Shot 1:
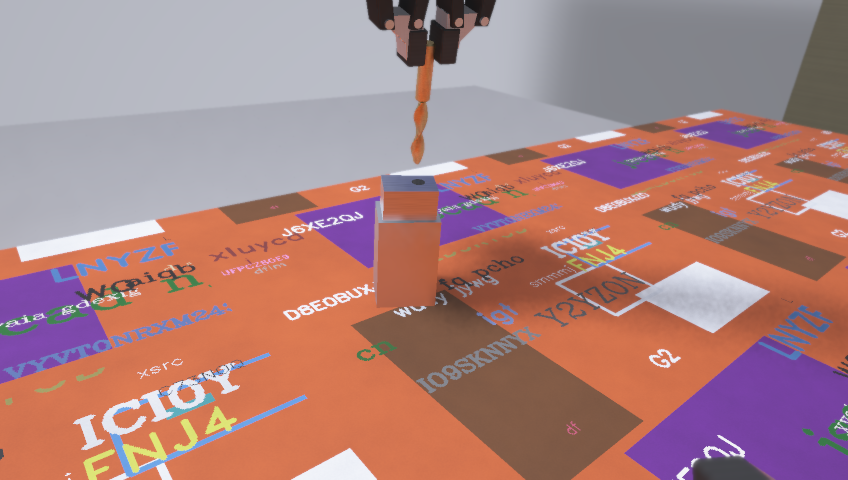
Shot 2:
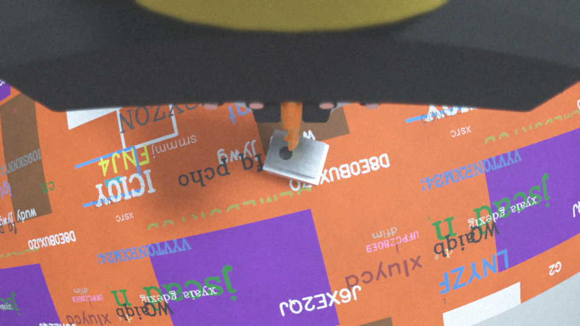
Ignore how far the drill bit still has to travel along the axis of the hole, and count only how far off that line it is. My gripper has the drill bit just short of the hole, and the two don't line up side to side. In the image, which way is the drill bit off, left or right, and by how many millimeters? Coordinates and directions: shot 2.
Right, 4.0 mm
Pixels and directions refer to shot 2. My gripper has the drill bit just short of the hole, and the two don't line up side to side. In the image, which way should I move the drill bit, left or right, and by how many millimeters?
Left, 4.0 mm
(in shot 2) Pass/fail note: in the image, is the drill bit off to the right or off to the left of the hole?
Off to the right
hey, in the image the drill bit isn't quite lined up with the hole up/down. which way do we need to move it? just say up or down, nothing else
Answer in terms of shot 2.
down
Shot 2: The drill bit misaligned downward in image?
No
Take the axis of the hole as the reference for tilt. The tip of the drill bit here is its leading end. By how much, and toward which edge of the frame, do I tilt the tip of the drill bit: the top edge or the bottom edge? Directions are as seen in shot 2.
6° toward the top edge
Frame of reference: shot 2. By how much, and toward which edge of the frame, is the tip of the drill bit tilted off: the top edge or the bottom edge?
6° toward the bottom edge
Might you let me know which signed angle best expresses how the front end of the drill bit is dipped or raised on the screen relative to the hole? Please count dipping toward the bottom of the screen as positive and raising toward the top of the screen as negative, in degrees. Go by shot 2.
+6°
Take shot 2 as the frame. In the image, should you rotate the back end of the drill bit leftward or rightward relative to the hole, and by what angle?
Leftward, 2°
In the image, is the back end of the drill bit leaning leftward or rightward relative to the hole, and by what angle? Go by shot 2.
Rightward, 2°
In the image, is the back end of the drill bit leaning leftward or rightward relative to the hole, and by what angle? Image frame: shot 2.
Rightward, 2°
